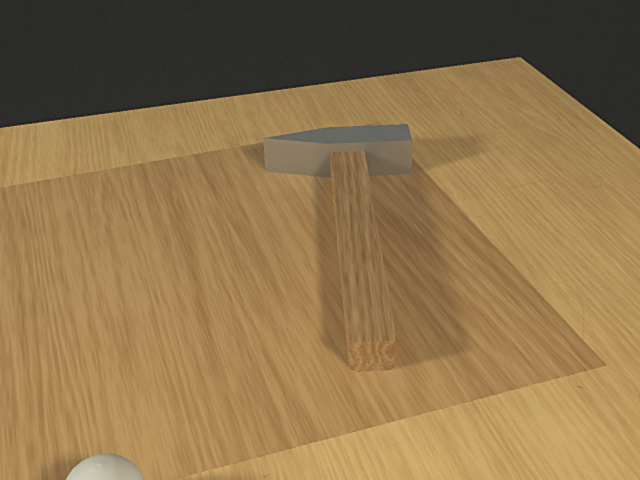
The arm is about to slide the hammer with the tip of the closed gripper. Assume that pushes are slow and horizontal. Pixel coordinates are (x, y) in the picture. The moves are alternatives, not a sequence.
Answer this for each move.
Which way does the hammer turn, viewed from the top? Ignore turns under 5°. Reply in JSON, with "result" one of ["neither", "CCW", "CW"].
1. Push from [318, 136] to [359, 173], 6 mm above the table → {"result": "neither"}
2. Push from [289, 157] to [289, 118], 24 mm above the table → {"result": "CW"}
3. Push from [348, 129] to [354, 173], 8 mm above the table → {"result": "neither"}
